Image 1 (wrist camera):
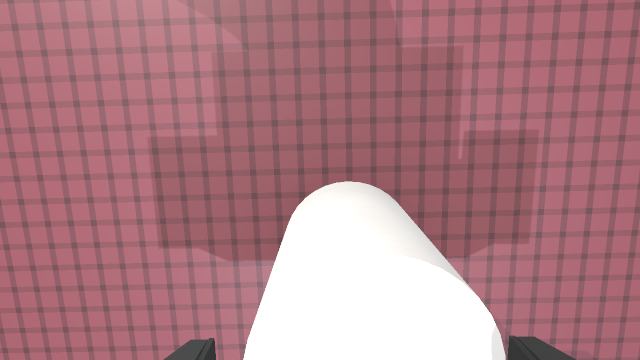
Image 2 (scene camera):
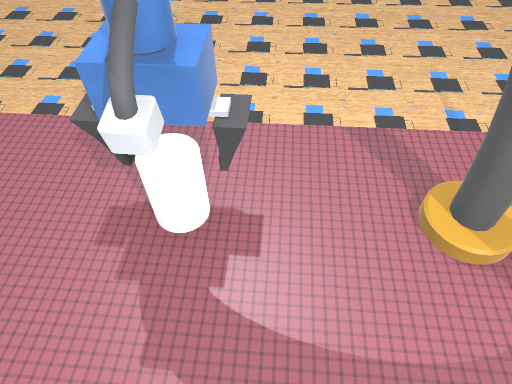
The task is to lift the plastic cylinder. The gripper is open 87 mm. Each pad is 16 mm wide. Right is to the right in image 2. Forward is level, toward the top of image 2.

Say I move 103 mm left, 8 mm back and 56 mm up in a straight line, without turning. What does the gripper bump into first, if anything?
The plastic cylinder
